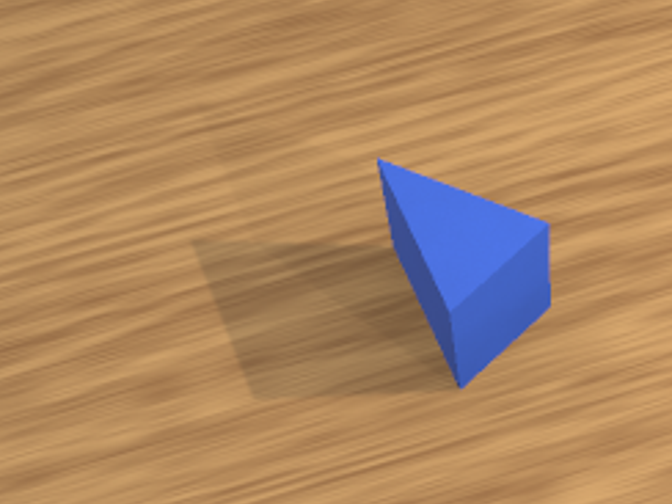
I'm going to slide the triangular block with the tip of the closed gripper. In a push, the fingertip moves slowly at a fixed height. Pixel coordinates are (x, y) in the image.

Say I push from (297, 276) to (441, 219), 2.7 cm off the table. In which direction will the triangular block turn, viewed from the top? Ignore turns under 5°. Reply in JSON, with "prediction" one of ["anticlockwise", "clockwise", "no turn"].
{"prediction": "clockwise"}
